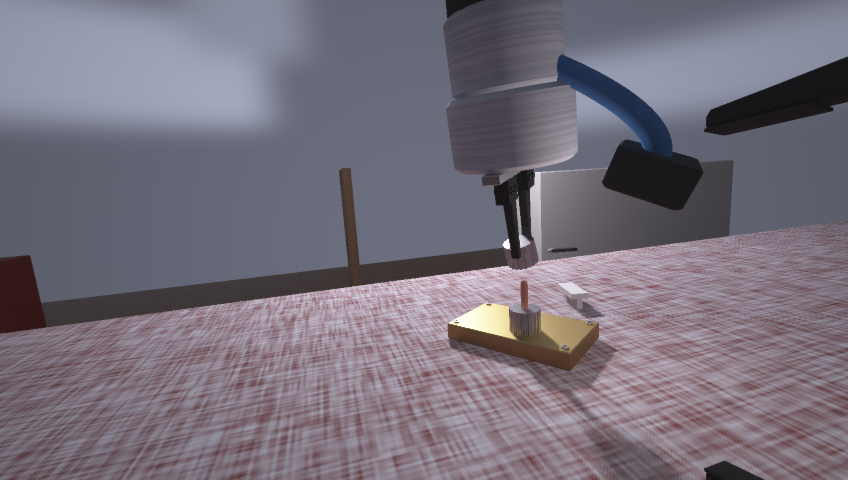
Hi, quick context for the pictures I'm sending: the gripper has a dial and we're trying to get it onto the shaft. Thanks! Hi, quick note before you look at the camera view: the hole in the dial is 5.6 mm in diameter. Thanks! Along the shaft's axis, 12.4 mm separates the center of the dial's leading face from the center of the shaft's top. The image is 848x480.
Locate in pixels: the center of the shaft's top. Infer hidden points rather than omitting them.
[523, 280]
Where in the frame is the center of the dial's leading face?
[523, 262]
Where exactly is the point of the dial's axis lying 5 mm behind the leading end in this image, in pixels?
[521, 256]
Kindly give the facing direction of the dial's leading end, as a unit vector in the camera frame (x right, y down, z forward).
[0.32, 0.89, 0.34]
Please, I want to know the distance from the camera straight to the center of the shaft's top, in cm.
29.1 cm
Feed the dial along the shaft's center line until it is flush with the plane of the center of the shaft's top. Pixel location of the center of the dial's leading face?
[523, 277]
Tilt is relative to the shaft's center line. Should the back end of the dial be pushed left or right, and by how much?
Right, 11°
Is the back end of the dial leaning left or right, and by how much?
Left, 11°
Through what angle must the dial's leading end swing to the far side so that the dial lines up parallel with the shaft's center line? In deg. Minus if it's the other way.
-15
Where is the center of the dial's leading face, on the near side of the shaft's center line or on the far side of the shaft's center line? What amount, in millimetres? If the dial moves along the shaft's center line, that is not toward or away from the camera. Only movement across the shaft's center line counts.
Hard to tell from this view: somewhere between 3.0 mm to the near side and 10.0 mm to the far side. I'd look again from closer, or from another side.
